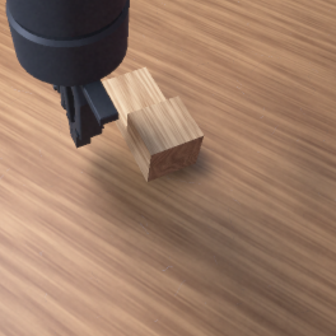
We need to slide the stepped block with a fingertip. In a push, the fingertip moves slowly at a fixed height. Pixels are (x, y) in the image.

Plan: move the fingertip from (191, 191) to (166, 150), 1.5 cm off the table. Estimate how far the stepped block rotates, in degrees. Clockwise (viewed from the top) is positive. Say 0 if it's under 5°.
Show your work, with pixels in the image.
In the image, it goes mostly up.
The center of mass is at (152, 125).
The push's line passes through the center of mass.
Pushing up, through the center of mass, slides it with almost no turn.
Answer: 0
